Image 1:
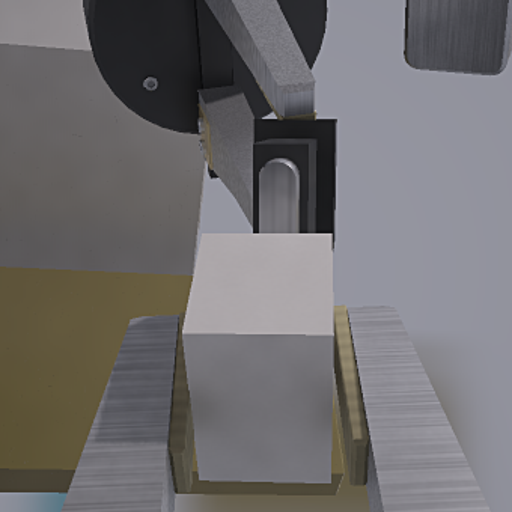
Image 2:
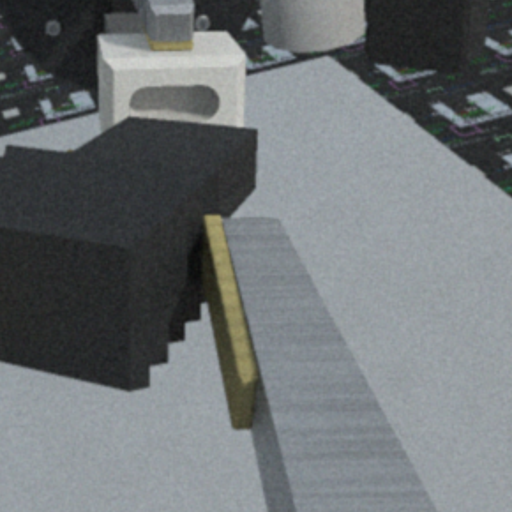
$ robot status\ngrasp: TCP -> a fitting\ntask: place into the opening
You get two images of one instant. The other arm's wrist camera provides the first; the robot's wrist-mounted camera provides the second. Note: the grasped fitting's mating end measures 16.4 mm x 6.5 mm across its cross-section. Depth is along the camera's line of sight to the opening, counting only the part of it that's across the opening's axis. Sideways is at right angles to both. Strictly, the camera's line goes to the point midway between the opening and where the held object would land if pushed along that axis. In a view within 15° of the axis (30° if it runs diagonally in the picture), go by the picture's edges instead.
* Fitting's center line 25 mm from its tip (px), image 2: [150, 184]
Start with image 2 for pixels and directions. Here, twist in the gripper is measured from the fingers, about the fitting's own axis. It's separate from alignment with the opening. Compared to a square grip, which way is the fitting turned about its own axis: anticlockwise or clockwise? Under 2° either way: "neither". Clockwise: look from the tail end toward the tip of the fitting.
neither
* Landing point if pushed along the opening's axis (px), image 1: [271, 289]
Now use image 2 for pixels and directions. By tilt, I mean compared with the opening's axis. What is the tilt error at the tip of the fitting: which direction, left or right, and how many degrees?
Right, 22.7°
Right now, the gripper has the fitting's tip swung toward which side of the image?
Right
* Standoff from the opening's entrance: 22 mm
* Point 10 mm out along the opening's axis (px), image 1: [275, 261]
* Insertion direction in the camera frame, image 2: [0.01, -0.30, 0.95]
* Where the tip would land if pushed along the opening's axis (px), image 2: [186, 104]
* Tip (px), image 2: [203, 141]
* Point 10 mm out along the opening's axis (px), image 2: [181, 119]
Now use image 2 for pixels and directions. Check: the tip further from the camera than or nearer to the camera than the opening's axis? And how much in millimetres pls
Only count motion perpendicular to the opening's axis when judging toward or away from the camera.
Further, 1 mm
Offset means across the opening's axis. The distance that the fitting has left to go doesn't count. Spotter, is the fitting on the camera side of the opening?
No
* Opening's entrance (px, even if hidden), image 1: [272, 301]
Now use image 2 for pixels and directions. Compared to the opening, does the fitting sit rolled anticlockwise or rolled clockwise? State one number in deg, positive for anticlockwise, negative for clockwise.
0.0
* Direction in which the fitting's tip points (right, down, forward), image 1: [-0.11, 0.17, -0.98]
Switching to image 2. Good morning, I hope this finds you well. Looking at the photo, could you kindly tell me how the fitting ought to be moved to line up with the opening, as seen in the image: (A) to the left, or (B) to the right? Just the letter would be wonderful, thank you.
A
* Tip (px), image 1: [277, 208]
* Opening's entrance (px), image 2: [174, 104]
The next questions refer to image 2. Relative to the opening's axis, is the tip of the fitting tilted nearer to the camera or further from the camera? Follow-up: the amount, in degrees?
Further, 13.5°
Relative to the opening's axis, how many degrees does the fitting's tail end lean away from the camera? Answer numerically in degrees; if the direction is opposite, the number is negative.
-13.5
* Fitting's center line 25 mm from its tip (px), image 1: [288, 195]
